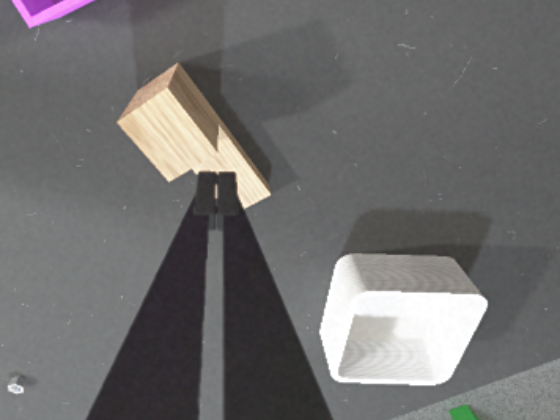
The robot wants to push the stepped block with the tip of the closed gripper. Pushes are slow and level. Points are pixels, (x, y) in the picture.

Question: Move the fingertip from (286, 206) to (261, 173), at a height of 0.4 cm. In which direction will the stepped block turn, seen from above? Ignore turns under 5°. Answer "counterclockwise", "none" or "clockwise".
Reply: none
